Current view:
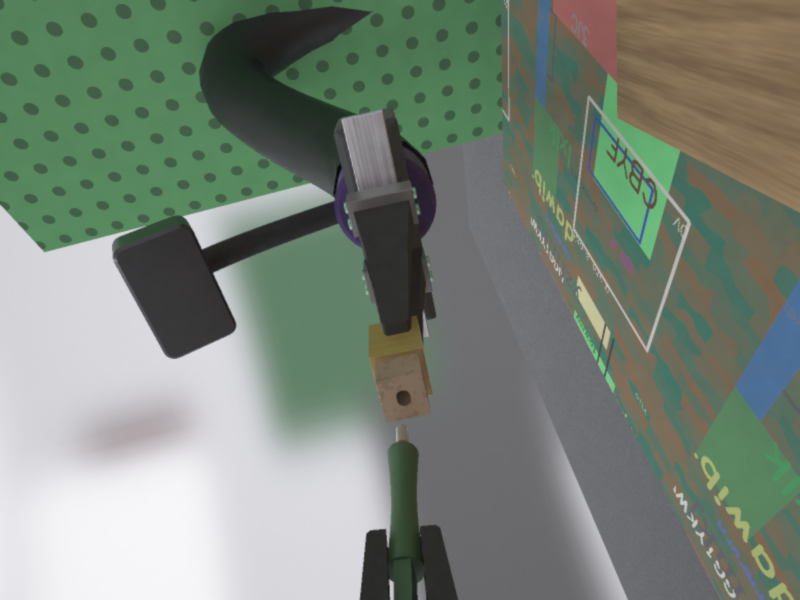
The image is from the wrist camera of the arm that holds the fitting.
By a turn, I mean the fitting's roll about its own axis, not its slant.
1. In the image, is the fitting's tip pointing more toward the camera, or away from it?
away
